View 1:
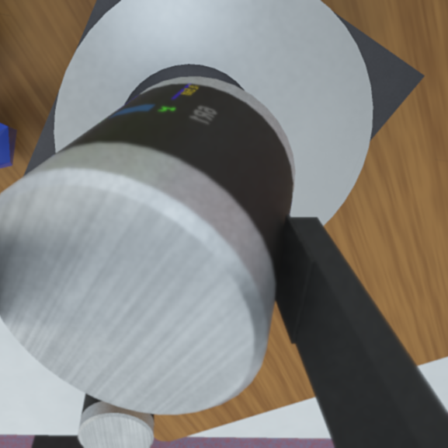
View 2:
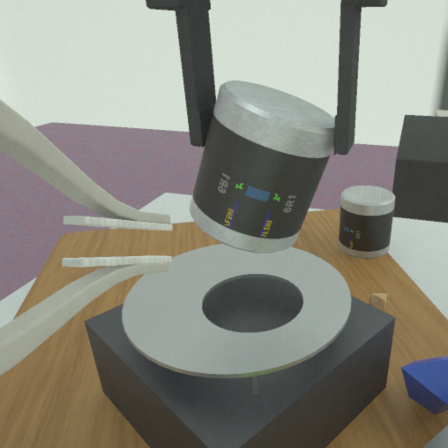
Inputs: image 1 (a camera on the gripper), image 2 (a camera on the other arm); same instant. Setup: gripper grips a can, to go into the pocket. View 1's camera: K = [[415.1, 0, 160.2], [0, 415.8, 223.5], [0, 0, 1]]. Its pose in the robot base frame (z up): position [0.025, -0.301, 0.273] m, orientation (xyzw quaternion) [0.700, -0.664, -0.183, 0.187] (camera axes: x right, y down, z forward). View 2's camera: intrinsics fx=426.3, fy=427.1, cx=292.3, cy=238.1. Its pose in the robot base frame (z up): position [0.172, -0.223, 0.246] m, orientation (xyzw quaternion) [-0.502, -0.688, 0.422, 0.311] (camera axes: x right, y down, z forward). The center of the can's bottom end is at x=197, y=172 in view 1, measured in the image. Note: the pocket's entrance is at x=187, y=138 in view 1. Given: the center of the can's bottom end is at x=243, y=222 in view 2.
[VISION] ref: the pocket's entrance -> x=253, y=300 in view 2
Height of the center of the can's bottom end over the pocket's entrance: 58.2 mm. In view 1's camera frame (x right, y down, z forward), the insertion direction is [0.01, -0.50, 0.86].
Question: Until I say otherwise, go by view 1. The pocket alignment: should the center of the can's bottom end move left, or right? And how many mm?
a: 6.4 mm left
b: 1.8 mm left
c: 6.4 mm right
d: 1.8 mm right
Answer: b
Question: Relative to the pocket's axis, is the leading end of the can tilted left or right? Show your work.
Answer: Leading end at x=197, y=172
50 mm back along its center line: x=142, y=259
If it were straight, that would be at x=212, y=259
The difference has a component of 70.1 px left
At about 4.29 px/mm, that's 70.1 / 4.29 = 16.3 mm
Its tail end leans asin(16.3 / 50) = 19° that way, so its leading end points right
Final answer: Right
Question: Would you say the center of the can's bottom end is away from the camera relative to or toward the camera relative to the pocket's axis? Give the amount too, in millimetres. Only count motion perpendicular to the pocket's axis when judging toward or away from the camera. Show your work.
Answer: View 1: leading end at x=197, y=172, pocket at x=187, y=138
View 2: leading end at x=243, y=222, pocket at x=253, y=300
Let g be the gap along the axis, d the offset away from view 1's camera, and s the offset to the right in view 1
s ≈ 1.8 mm
In view 1 it looks 11.4 mm out along the axis: 0.32 g + 0.95 d - 0.01 s = 11.4
In view 2 it looks 43.5 mm out along the axis: 0.82 g + 0.56 d + 0.1 s = 43.5
Solving: g = 58.0 mm, d = -7.5 mm
Final answer: 7.5 mm toward
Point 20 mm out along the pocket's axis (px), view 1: x=189, y=153
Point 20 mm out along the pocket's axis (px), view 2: x=251, y=273
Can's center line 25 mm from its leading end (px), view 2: x=256, y=183
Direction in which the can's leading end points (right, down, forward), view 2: [-0.33, 0.82, 0.46]
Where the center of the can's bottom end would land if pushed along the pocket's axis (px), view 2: x=248, y=307
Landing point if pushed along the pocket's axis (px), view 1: x=188, y=121
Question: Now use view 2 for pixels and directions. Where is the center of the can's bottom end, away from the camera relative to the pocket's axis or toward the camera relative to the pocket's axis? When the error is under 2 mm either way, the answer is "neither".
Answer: Toward
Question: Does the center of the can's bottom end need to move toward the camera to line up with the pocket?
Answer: No
